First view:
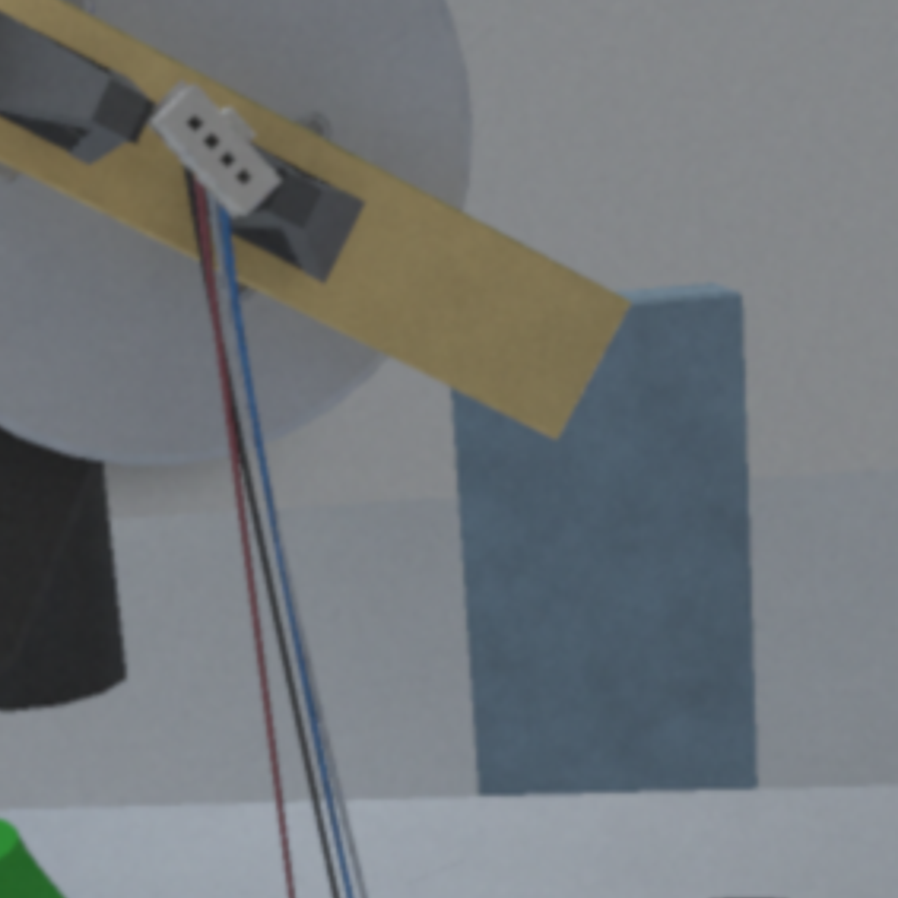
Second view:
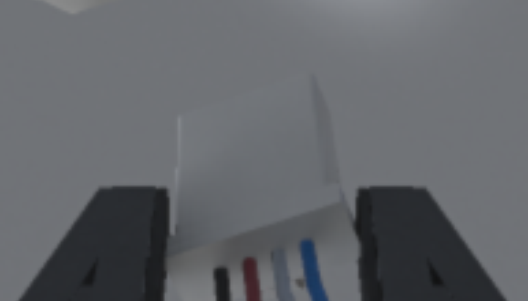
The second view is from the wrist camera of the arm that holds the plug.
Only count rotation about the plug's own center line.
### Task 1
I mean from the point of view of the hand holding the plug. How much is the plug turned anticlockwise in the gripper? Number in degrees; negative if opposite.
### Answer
20
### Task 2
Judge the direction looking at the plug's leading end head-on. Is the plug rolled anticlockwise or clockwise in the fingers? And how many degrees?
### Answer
20 degrees clockwise
